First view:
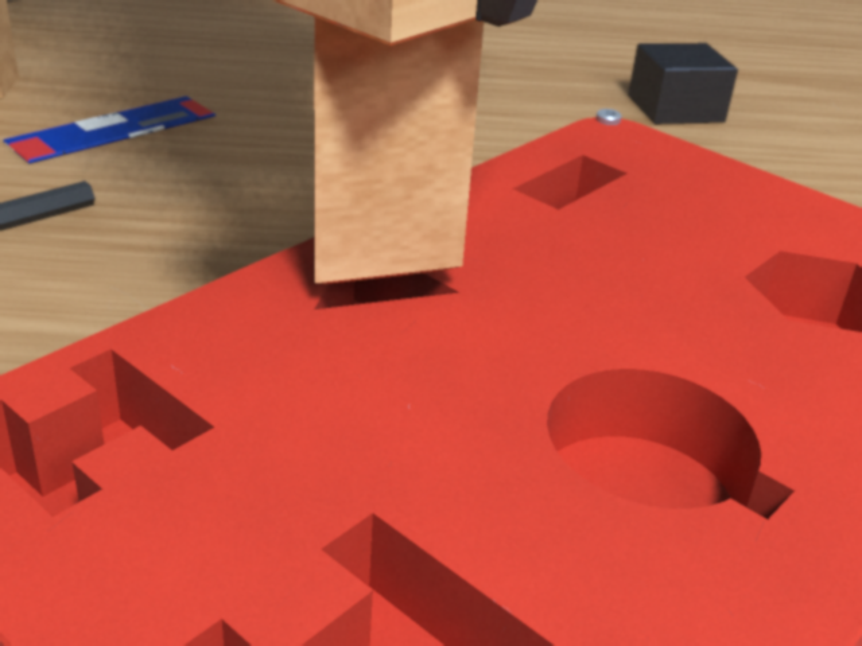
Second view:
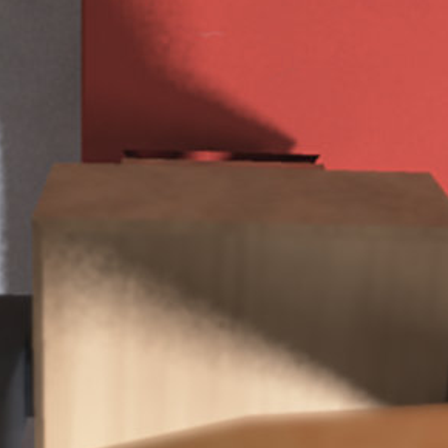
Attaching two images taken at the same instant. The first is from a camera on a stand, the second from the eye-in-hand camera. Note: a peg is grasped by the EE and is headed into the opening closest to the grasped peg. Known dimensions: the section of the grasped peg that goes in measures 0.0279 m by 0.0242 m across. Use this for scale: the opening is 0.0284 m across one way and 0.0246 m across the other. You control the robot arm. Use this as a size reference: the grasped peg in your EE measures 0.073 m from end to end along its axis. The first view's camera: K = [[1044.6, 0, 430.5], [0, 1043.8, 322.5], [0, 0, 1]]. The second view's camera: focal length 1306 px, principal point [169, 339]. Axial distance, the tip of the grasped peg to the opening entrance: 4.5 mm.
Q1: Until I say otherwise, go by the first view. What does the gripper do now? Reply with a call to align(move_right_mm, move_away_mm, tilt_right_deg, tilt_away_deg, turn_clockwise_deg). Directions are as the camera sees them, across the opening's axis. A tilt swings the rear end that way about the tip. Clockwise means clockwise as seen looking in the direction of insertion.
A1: align(-0.1, -0.1, 0, 0, 0)
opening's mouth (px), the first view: [377, 278]
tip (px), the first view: [378, 257]
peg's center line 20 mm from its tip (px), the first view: [382, 161]
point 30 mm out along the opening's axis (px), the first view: [383, 133]
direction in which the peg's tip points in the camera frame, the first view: [-0.06, 0.83, 0.56]
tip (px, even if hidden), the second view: [220, 215]
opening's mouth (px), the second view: [219, 207]
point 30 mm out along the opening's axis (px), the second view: [227, 269]
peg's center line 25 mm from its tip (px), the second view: [226, 268]
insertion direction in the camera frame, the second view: [0.00, -0.35, 0.94]
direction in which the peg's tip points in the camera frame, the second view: [0.01, -0.35, 0.94]
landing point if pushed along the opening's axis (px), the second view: [219, 207]
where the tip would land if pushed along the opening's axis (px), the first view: [377, 277]
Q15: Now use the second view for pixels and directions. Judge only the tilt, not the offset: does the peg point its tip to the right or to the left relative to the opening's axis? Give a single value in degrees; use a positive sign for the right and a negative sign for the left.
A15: 0
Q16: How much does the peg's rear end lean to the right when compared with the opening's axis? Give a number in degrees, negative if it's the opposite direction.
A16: 0
